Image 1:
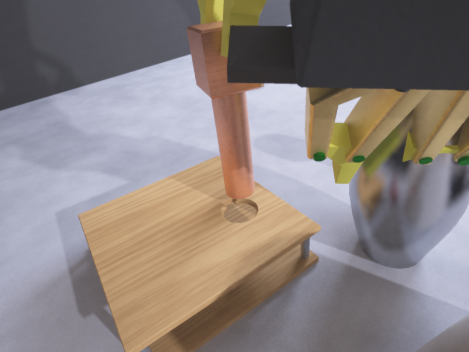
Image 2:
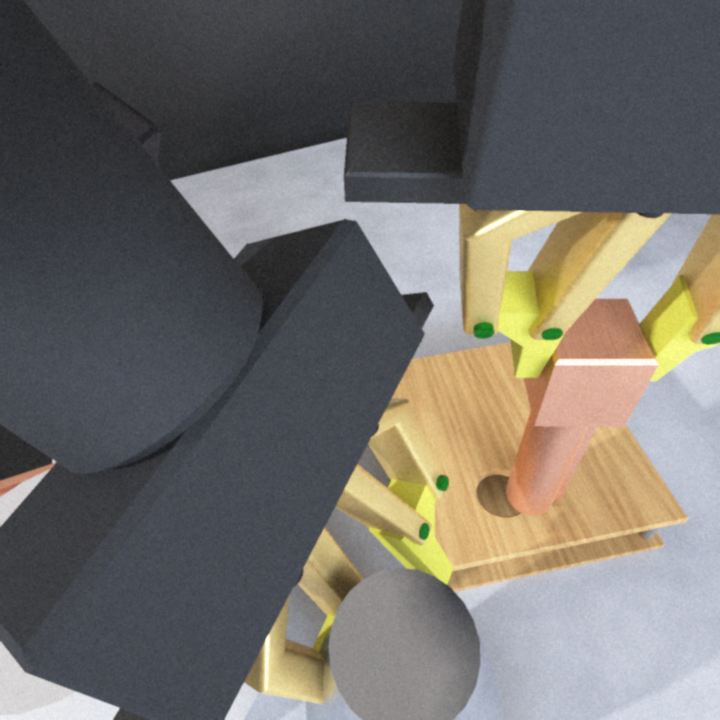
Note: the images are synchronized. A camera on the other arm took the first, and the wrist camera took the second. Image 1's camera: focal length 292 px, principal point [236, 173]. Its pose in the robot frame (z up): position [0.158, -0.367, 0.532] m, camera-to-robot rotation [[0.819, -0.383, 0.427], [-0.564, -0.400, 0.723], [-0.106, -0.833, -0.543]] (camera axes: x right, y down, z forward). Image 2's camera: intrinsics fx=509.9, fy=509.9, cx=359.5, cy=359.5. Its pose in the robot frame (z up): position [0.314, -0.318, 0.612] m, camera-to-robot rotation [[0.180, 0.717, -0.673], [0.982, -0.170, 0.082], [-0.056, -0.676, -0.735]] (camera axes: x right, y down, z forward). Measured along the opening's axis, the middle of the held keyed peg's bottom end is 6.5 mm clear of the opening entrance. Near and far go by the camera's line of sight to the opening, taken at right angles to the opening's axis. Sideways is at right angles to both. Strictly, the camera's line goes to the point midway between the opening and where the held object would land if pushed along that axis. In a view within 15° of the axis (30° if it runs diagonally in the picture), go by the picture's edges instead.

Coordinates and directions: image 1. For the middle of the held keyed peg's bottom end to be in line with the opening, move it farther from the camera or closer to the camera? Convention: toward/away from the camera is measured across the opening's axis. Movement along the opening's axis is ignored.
closer
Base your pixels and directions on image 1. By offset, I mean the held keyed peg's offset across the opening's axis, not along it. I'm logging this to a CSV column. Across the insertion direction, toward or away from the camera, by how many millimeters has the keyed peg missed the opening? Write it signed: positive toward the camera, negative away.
-9.7
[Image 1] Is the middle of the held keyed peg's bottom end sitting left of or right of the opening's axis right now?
right
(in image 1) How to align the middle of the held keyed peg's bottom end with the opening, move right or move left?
left
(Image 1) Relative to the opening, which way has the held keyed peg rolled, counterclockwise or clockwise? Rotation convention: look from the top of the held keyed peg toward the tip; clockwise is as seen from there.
clockwise
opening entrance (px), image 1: [239, 210]
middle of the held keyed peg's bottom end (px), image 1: [240, 190]
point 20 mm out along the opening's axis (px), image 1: [235, 182]
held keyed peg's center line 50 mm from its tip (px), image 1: [230, 111]
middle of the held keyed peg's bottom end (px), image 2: [528, 495]
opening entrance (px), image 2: [501, 492]
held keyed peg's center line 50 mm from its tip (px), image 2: [558, 418]
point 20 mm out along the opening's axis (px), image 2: [509, 466]
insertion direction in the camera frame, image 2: [0.06, 0.68, 0.73]
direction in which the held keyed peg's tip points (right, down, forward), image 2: [0.06, 0.68, 0.73]
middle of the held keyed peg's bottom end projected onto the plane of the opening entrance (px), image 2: [525, 503]
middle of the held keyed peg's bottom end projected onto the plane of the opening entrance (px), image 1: [241, 199]
